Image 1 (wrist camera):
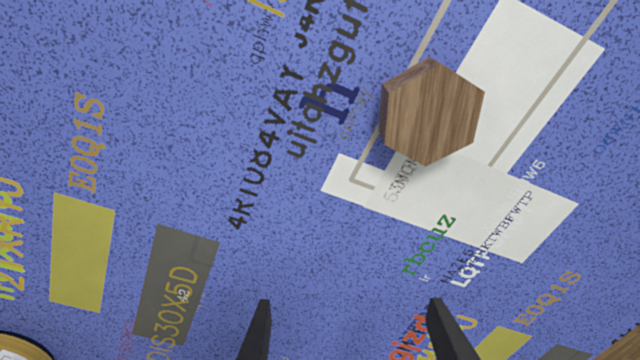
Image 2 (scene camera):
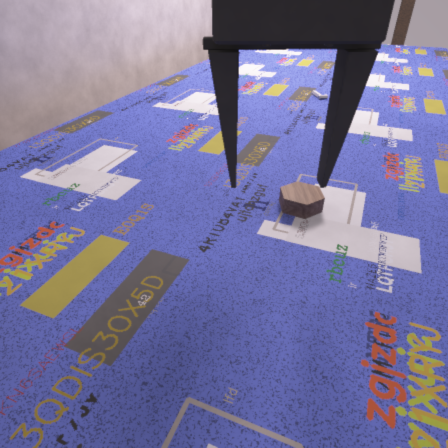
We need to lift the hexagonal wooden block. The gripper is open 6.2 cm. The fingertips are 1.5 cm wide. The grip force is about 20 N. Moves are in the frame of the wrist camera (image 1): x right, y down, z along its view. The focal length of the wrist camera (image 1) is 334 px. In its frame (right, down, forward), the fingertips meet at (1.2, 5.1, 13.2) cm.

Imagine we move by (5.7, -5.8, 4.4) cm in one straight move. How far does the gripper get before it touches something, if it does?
About 8.5 cm

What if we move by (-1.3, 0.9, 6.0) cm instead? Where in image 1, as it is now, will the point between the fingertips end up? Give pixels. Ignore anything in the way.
(318, 283)
